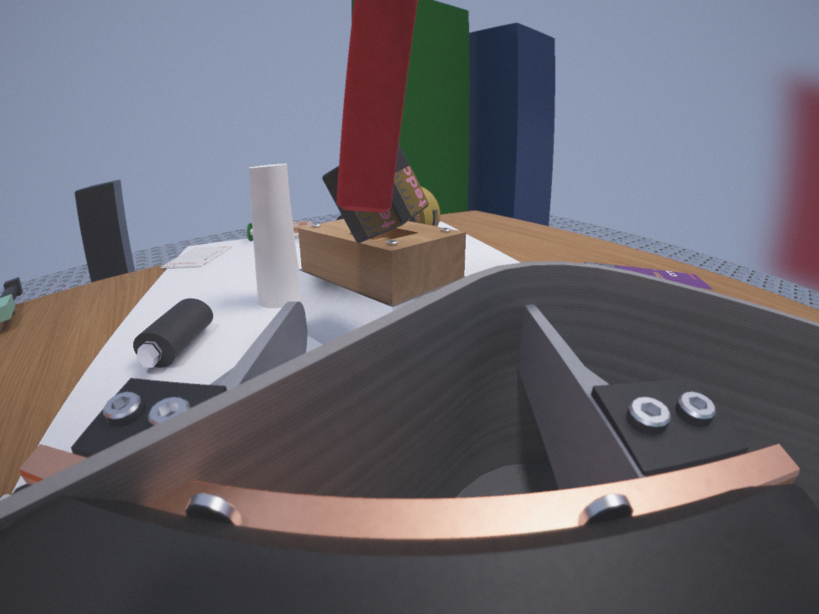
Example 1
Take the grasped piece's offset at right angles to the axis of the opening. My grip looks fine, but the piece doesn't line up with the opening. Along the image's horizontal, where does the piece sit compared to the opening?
To the right of it.
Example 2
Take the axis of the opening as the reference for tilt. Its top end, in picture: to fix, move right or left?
right
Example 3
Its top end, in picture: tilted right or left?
left
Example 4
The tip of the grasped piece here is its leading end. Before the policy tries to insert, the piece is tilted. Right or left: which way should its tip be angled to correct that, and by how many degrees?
Left, 26 degrees
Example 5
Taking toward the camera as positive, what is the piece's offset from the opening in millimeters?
30.9 mm
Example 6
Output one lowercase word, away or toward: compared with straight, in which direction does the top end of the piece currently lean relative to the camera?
away
